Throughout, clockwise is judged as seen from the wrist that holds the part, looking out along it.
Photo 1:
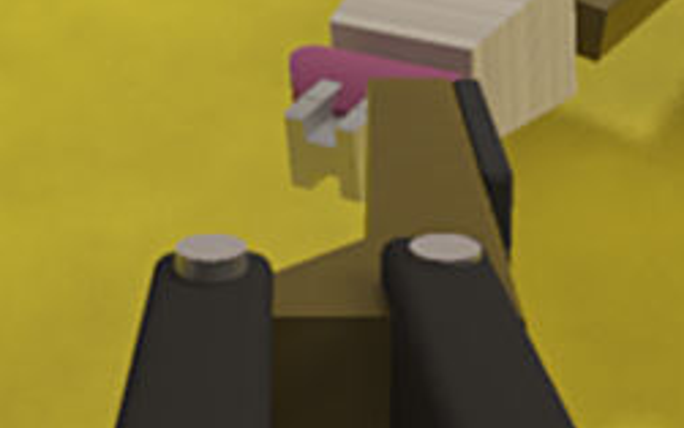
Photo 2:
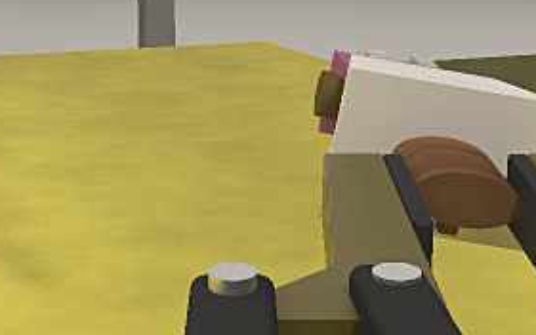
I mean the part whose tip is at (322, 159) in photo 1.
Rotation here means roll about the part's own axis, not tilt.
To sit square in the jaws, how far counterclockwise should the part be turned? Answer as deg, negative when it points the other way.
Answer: 10
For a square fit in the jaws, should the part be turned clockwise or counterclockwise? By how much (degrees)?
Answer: Counterclockwise, 10°
